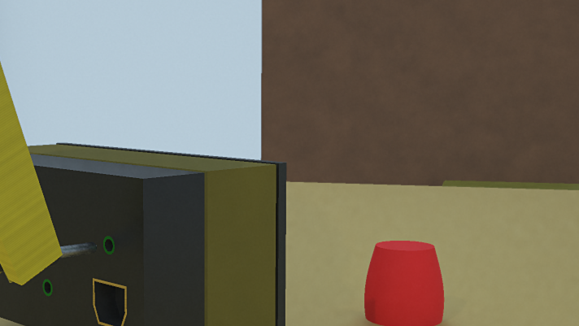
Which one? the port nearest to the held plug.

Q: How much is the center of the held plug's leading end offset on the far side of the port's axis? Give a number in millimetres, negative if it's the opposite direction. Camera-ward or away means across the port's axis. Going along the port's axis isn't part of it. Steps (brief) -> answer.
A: Tip at [94, 247], port at [109, 245]
Gap along the axis ≈ 3.4 mm
Pushed straight in, it lands at [102, 246]
Its miss has a component of 7.0 px away from the camera
Scale that way ≈ 1.7 px/mm
Offset = 7.0 / 1.7 = 4.1 mm
So: 4.1
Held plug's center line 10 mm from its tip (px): [71, 250]
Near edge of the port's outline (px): [112, 244]
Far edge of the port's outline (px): [105, 245]
